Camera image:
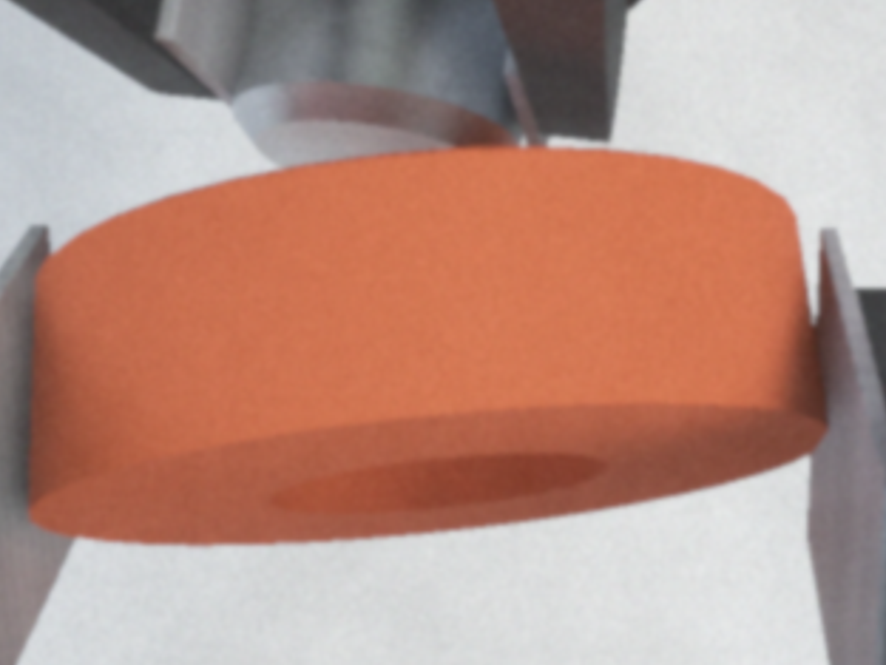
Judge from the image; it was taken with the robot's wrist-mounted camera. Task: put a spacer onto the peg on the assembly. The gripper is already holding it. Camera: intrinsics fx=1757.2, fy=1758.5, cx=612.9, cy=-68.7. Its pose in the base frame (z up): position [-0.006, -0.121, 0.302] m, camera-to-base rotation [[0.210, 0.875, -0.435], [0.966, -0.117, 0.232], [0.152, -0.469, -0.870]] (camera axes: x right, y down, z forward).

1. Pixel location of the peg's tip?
(371, 161)

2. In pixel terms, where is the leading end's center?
(426, 266)

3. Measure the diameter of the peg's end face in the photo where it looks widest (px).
236 px

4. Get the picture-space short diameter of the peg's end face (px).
67 px

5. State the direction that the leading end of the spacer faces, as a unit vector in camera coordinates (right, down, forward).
[-0.11, -0.90, 0.42]

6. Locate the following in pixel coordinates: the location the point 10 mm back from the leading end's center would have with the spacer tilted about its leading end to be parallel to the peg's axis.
(403, 416)

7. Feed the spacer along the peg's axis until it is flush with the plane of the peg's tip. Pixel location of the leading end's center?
(442, 169)

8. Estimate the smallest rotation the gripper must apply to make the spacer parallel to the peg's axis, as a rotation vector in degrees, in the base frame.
[0, 2, -12]

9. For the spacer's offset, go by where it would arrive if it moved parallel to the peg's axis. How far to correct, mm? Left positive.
5 mm

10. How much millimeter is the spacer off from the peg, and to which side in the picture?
5 mm to the right

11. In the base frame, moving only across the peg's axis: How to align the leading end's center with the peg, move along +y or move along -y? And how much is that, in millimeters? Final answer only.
-y, 5 mm

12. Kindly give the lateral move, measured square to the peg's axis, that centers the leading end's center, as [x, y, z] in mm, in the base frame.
[-1.6, -4.7, -0.5]

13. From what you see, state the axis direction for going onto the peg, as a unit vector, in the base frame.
[-0.95, 0.31, 0.07]

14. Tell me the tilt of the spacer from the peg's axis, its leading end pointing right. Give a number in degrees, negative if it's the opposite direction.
-13

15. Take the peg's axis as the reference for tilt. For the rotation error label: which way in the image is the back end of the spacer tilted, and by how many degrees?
Right, 13°
